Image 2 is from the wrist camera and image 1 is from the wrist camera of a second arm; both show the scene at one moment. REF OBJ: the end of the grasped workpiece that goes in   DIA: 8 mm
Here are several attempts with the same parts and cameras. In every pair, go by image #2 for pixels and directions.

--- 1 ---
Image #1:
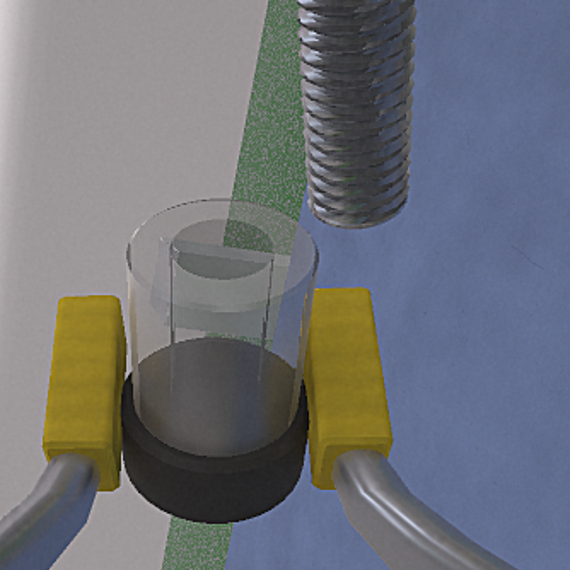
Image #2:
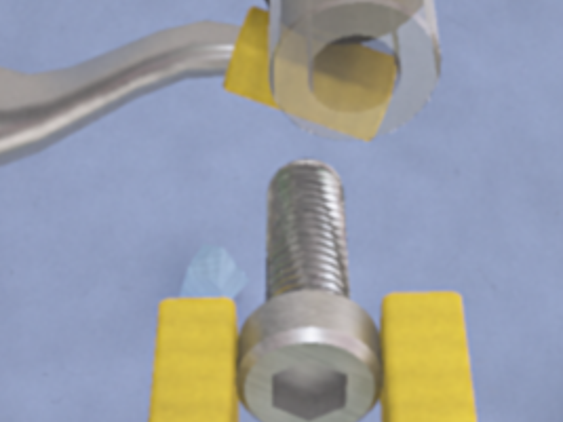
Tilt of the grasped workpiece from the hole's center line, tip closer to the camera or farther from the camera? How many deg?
farther, 10°
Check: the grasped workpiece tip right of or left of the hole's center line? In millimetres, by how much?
left, 5.3 mm
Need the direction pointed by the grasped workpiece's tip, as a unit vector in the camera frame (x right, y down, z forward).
[0.05, -0.71, 0.70]

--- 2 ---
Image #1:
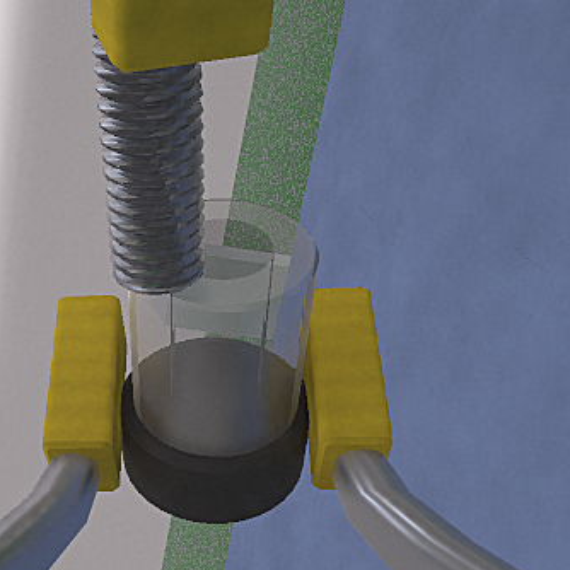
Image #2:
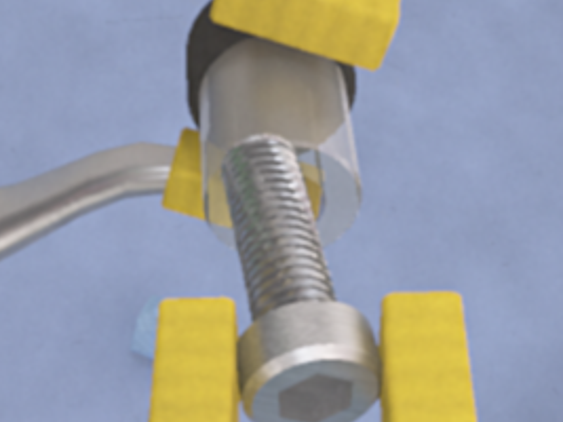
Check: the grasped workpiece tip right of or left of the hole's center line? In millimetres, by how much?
left, 2.0 mm
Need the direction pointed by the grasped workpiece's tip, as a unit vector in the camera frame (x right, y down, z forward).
[-0.13, -0.80, 0.58]

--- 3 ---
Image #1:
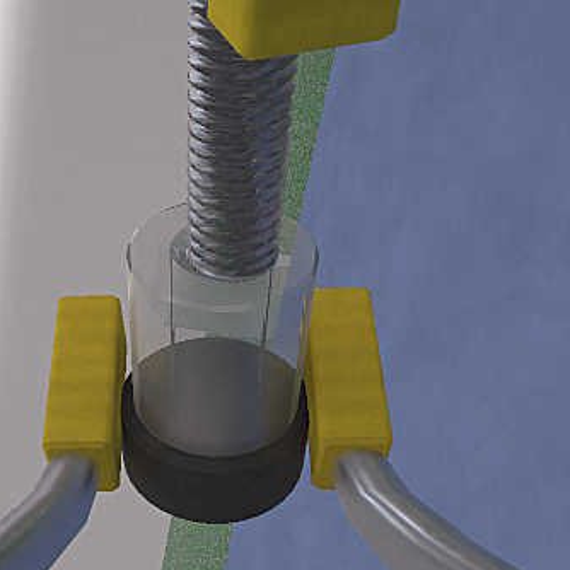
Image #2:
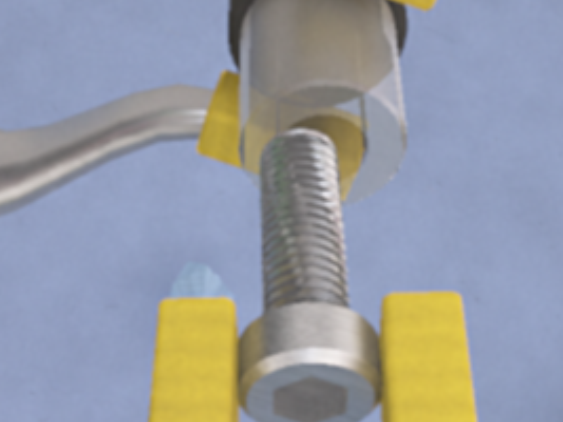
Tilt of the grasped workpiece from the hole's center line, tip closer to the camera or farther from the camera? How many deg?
0°
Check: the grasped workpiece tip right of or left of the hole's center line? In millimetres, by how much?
left, 2.4 mm
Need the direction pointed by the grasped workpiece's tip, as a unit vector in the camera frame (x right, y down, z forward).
[0.01, -0.82, 0.57]
